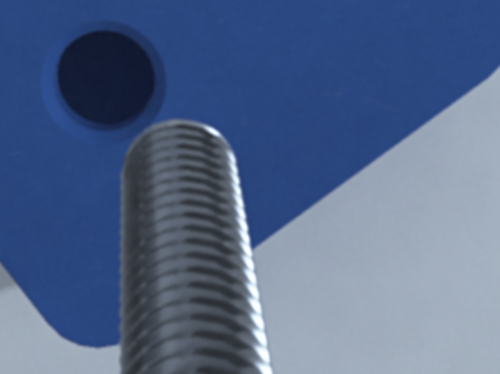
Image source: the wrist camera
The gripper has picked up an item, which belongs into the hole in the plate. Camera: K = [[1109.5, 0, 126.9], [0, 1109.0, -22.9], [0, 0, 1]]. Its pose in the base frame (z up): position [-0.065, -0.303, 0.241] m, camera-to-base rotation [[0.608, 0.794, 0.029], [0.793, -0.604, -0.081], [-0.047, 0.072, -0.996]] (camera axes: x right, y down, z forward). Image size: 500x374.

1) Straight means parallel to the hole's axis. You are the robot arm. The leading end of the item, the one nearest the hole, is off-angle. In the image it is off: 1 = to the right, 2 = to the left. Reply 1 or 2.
2

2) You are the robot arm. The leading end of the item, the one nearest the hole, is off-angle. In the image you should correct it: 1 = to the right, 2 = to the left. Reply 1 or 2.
1

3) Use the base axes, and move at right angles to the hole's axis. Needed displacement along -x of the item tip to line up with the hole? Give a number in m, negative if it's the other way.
0.012

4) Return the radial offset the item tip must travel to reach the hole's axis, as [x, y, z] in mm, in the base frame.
[-11.9, -7.1, 0.0]

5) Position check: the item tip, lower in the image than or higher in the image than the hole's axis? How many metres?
0.005 m lower

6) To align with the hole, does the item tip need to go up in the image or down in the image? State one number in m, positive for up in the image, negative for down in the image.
0.005

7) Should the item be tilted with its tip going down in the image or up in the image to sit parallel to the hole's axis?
Down

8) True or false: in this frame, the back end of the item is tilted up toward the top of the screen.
False
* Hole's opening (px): (103, 82)
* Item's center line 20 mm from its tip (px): (186, 255)
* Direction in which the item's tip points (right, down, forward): [0.00, -0.37, 0.93]

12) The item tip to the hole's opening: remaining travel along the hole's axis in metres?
Hard to tell from nearly end-on: probably 0.031 to 0.051 m. A side view would settle it.
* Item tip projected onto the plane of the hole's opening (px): (179, 113)
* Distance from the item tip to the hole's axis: 0.014 m
